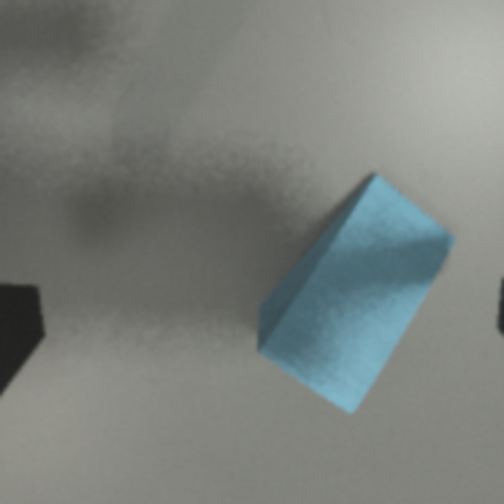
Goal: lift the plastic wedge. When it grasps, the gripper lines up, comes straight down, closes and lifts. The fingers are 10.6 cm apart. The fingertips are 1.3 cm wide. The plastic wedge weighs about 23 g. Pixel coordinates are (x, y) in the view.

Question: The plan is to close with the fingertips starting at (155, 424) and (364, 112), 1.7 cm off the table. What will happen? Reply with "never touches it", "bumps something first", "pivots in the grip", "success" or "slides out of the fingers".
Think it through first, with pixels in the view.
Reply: Way in: clear.
Between the pads: nothing. They close 0.2 cm to the side of it.
Answer: never touches it
